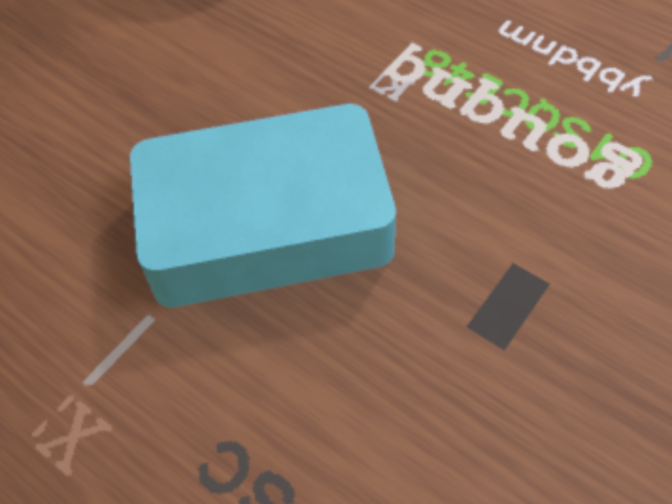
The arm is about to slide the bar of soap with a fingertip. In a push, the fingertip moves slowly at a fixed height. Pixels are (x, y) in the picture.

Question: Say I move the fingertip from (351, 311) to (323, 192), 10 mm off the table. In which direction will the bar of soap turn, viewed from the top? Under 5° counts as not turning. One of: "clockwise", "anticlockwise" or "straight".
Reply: anticlockwise
